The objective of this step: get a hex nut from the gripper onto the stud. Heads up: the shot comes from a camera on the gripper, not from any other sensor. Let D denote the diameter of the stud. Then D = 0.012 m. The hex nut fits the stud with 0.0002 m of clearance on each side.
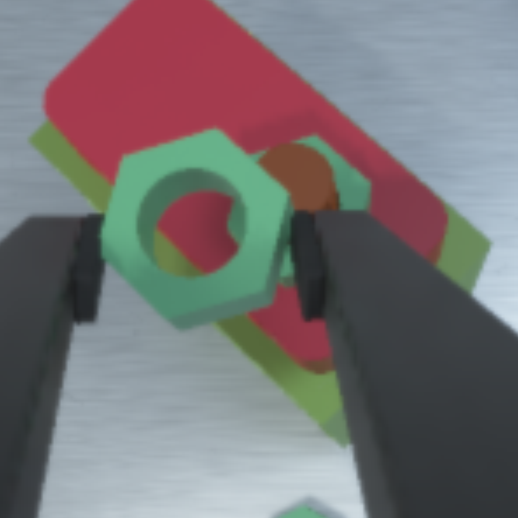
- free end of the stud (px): (291, 182)
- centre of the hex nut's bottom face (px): (205, 241)
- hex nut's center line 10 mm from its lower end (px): (191, 222)
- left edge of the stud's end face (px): (250, 184)
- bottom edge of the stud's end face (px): (292, 222)
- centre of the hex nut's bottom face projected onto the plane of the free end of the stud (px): (228, 275)
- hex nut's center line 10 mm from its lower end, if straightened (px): (191, 222)
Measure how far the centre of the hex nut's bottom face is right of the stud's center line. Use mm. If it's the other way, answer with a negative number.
-9
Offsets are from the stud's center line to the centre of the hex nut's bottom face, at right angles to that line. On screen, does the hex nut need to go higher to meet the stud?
Yes
